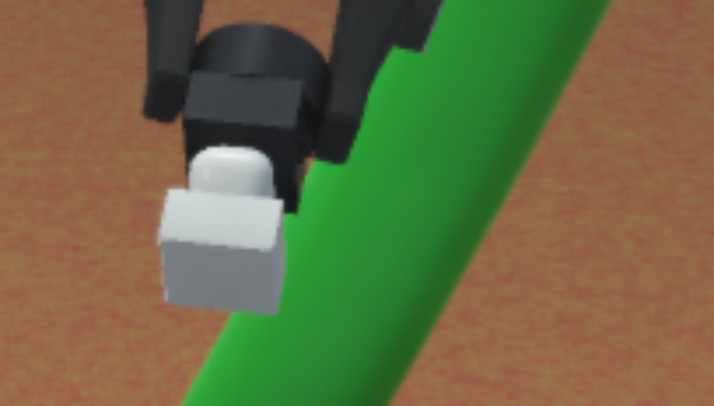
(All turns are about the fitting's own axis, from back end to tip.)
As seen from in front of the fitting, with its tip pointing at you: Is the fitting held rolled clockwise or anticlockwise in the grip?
anticlockwise

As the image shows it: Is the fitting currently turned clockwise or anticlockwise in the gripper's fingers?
anticlockwise

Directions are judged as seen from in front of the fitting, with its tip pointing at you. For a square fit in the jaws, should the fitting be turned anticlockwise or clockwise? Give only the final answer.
clockwise

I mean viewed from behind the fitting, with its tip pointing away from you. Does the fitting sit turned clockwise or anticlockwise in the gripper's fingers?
clockwise
